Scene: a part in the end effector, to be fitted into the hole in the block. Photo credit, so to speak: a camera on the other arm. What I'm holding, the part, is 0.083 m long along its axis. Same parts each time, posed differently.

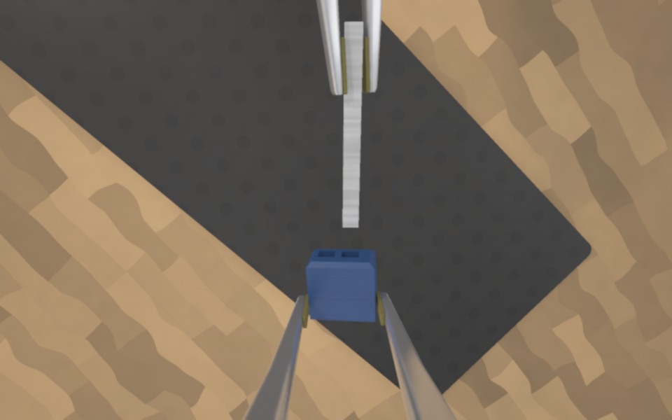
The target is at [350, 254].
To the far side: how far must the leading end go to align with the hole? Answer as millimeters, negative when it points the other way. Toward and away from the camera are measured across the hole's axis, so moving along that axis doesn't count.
-3.9
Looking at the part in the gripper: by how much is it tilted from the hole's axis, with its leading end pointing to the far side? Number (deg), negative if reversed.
+0.6
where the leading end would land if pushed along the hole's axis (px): [351, 250]

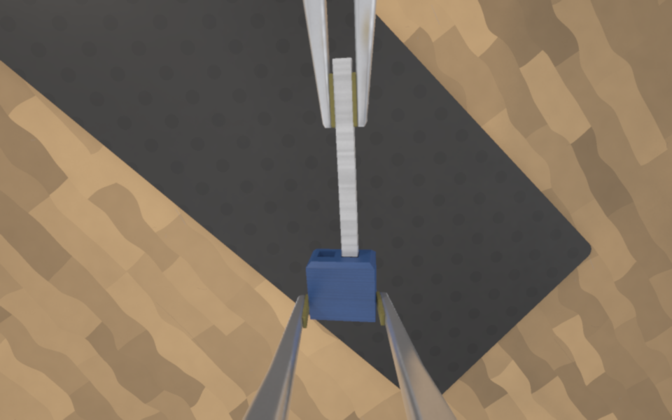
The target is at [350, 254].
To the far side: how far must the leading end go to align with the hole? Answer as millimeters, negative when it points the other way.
0.0
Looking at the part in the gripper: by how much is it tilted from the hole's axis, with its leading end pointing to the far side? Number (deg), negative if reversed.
0.0
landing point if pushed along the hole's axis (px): [350, 254]

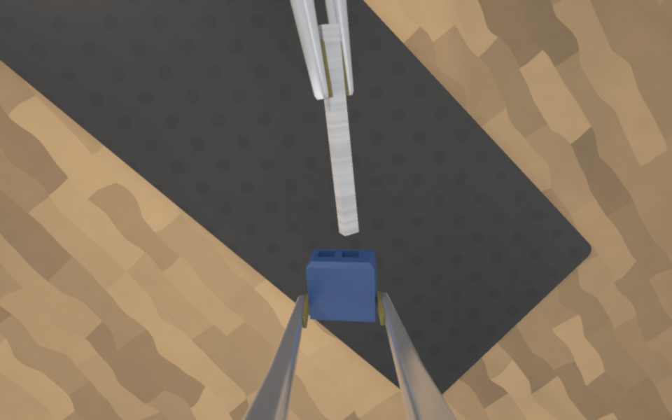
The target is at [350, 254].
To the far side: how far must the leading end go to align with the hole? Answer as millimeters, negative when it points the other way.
+2.0
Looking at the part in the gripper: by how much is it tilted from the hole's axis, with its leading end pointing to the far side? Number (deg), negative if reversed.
-0.3
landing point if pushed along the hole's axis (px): [350, 256]

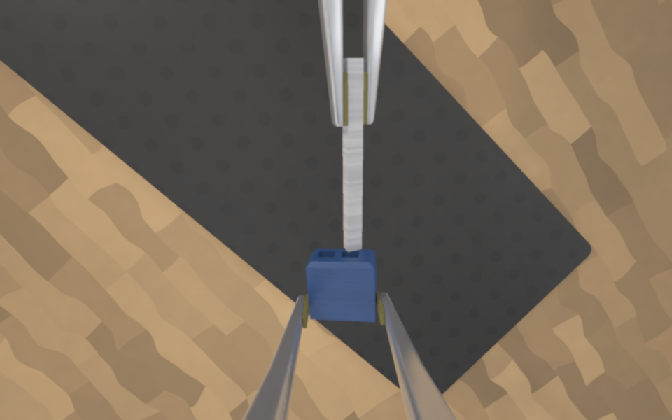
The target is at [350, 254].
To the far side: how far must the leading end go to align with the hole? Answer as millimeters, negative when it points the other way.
-5.6
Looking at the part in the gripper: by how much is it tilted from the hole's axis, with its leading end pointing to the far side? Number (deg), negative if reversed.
+0.9
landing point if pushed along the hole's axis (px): [352, 249]

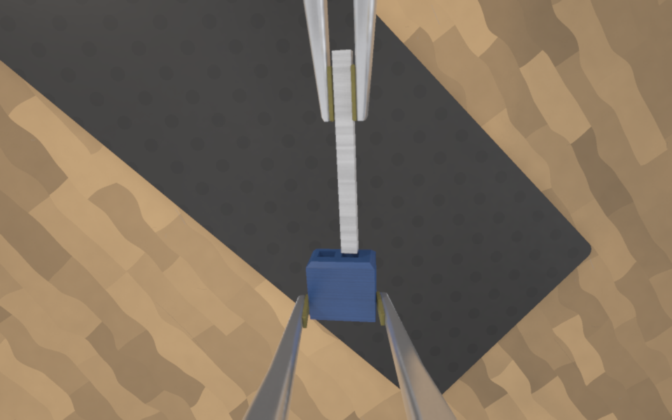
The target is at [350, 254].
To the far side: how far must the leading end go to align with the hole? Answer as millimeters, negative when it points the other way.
+2.0
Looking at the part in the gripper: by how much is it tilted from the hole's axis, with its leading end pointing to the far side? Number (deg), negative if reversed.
0.0
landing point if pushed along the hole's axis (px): [350, 256]

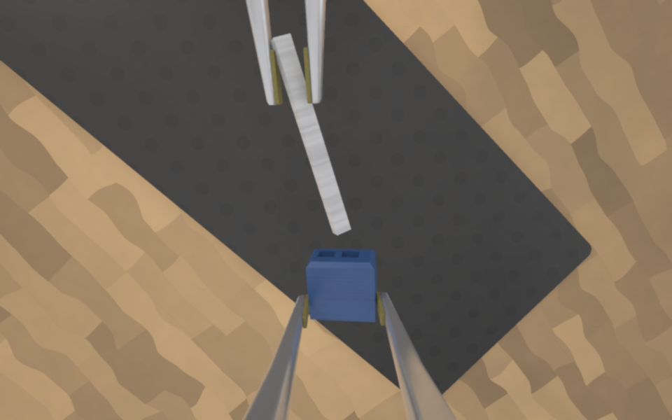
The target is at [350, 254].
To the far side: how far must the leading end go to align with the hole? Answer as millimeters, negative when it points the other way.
-0.1
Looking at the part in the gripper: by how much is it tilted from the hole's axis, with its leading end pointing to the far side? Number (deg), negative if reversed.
-2.4
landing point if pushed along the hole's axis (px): [343, 254]

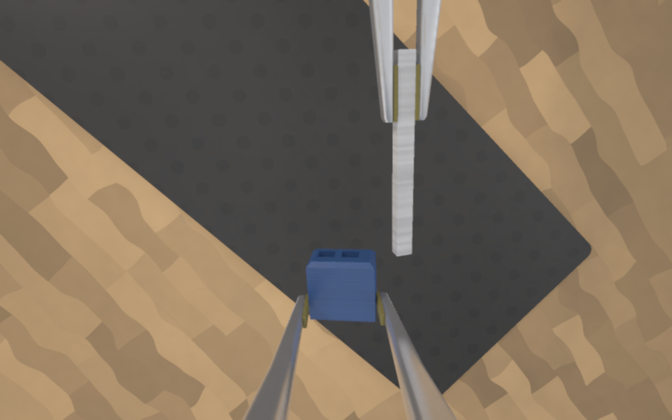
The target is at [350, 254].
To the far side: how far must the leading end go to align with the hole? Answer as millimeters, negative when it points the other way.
+2.1
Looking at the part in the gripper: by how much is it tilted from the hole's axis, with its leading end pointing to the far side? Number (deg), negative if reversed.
0.0
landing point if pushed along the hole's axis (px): [401, 256]
